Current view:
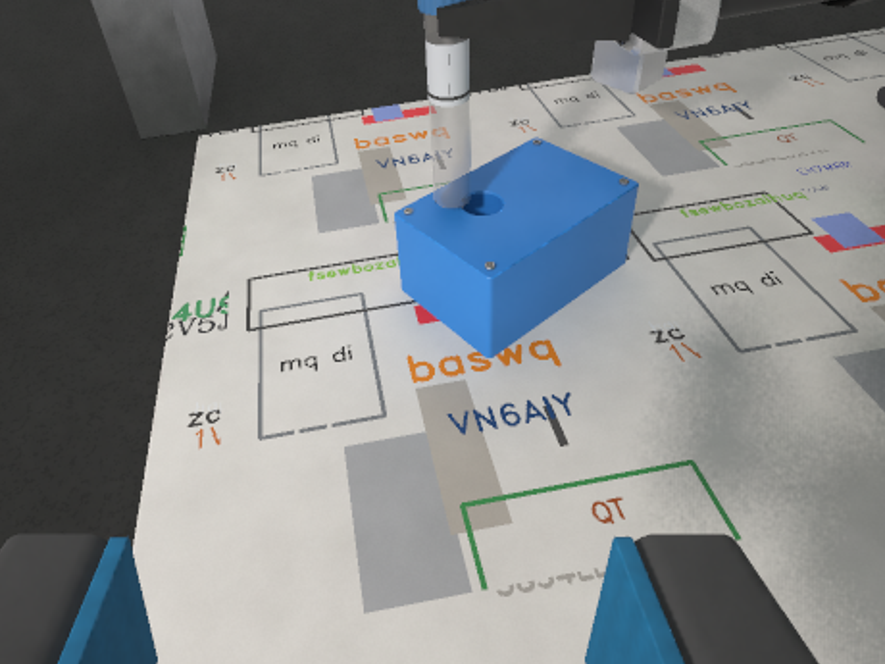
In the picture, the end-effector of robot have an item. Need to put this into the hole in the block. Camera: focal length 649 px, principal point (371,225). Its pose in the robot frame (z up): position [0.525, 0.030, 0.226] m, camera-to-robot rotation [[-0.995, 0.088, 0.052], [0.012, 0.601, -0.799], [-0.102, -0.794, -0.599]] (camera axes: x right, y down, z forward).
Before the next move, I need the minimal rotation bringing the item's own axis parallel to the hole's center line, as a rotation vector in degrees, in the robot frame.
[0, 0, 0]
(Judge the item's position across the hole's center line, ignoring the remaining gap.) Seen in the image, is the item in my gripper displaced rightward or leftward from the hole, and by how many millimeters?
Leftward, 14 mm
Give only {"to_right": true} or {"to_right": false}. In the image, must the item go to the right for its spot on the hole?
{"to_right": true}
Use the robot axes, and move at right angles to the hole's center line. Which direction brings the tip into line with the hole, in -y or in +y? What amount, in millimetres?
0 mm
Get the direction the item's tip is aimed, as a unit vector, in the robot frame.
[0.00, 0.00, -1.00]
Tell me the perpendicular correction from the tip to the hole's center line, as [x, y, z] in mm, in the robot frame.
[-13.8, 0.2, 0.0]
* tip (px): (452,199)
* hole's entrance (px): (482,202)
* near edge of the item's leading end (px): (452,208)
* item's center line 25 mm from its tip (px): (450,152)
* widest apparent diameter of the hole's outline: 40 px
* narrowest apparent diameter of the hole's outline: 23 px
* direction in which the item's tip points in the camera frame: [0.10, 0.79, 0.60]
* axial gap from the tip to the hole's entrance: 3 mm
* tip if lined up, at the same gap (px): (482,196)
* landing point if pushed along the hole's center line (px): (452,205)
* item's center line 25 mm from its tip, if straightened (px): (450,152)
